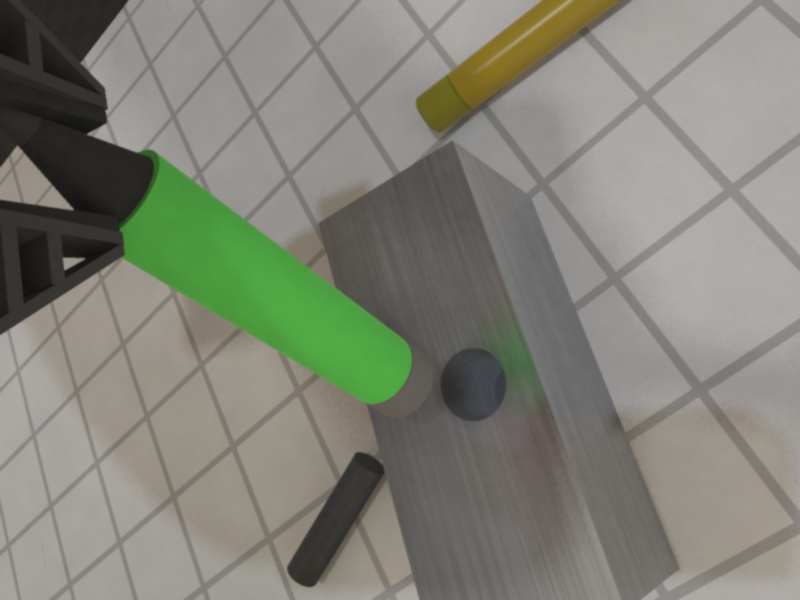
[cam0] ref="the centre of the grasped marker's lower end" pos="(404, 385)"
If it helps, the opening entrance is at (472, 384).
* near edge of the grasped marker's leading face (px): (430, 387)
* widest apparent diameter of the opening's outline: 74 px
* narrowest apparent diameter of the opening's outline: 65 px
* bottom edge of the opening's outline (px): (468, 421)
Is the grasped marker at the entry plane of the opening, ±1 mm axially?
no
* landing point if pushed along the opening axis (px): (439, 388)
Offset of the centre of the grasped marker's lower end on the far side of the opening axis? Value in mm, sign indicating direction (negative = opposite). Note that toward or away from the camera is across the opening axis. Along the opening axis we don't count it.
8.8
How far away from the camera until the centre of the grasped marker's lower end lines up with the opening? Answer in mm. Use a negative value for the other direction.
-8.8
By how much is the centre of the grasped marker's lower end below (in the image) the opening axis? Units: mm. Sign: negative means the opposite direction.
1.9
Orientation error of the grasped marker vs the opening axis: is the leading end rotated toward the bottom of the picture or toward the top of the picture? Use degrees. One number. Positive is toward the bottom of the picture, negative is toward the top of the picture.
18
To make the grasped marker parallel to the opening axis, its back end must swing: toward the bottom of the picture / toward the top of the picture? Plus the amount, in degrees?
down, 18 deg
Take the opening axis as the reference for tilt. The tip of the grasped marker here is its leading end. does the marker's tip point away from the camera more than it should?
no
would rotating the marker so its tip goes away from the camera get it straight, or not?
yes
